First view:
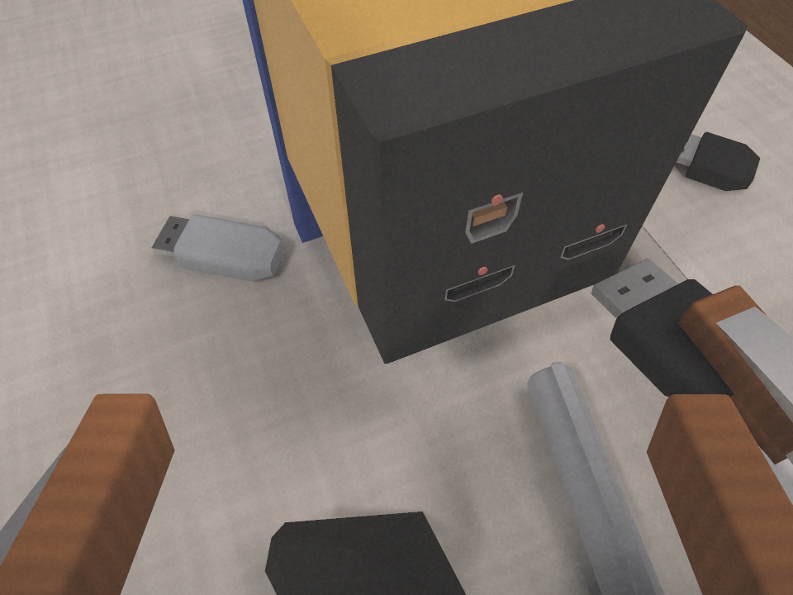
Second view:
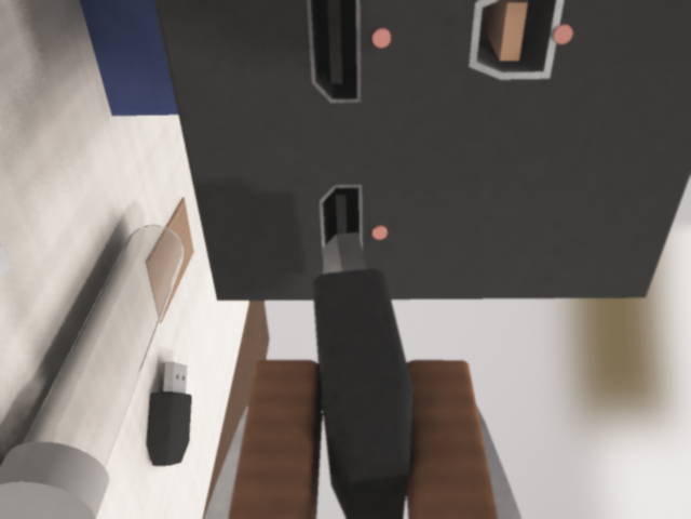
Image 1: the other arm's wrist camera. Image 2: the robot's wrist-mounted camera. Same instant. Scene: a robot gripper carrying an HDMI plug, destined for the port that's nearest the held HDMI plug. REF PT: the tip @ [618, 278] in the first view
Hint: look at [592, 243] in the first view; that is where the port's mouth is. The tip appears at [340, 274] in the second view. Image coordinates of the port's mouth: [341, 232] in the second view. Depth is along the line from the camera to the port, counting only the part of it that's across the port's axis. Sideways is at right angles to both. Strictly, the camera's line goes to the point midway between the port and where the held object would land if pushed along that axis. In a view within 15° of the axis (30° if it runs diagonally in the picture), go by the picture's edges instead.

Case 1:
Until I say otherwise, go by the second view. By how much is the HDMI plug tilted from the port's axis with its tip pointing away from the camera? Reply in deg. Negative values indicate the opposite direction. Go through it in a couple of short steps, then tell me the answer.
If it were straight, the HDMI plug would be seen about 39° from end-on
It's seen about 45° from end-on
Its tail end leans 45 - 39 = 6° away from the camera, so its tip points toward the camera
So: -6
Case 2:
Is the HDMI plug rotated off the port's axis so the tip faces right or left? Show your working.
Tip at [340, 274]
20 mm back along its center line: [362, 408]
If it were straight, that would be at [335, 399]
The difference has a component of 27.8 px right
At about 9.76 px/mm, that's 27.8 / 9.76 = 2.8 mm
Its tail end leans asin(2.8 / 20) = 8° that way, so its tip points left
So: Left
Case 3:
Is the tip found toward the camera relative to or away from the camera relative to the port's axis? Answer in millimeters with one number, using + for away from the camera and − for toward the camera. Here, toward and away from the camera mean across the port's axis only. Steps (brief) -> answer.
The second view: tip at [340, 274], port at [341, 232]
The first view: tip at [618, 278], port at [592, 243]
Let g be the gap along the axis, d the offset away from the second view's camera, and s the offset to the right in the second view
s ≈ 0.1 mm
In the second view it looks 5.4 mm out along the axis: 0.58 g + 0.82 d = 5.4
In the first view it looks 8.6 mm out along the axis: 0.91 g + 0.26 d - 0.33 s = 8.6
Solving: g = 9.5 mm, d = -0.2 mm
So: -0.2
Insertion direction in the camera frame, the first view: [-0.39, -0.77, 0.50]
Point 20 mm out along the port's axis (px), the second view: [337, 333]
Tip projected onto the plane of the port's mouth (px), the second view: [342, 231]
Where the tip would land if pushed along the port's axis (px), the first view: [592, 243]
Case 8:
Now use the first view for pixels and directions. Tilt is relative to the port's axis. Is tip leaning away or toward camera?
away
